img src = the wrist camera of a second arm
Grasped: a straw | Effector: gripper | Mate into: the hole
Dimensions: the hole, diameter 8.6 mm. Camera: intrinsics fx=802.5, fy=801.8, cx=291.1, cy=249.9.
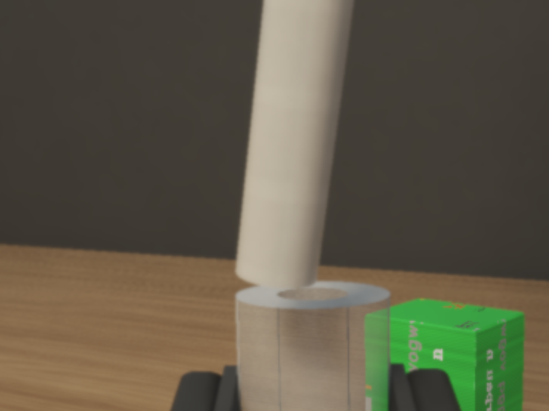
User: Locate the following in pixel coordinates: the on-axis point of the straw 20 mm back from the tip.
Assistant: [300, 68]

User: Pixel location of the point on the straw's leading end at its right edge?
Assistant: [316, 279]

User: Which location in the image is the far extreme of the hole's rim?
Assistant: [311, 287]

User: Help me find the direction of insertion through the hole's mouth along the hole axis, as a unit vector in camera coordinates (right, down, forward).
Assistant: [0.02, 0.99, 0.12]

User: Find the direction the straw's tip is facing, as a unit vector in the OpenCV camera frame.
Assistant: [-0.12, 0.96, 0.26]

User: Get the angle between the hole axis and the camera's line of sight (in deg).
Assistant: 80°

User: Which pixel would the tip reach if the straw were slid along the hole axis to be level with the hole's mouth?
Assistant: [277, 325]

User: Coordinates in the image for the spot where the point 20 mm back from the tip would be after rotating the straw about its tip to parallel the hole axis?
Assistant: [271, 67]

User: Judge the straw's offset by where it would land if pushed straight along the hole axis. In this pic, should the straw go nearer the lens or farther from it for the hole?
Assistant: Farther

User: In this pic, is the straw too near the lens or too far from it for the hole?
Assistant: Too near

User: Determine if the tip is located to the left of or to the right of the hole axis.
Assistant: left

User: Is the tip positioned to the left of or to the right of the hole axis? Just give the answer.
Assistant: left

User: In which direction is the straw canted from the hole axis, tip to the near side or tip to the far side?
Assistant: far side

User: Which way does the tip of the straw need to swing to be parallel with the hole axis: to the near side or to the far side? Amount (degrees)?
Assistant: near side, 8°

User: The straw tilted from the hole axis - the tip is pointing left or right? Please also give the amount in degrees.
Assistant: left, 8°

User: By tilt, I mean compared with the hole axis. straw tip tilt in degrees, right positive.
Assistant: -8
